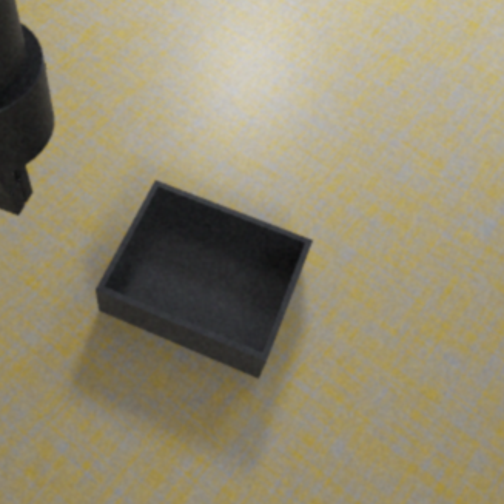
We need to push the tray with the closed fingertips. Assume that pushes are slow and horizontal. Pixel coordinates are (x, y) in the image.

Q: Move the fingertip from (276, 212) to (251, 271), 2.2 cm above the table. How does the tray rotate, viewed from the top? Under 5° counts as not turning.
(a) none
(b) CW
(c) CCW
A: b
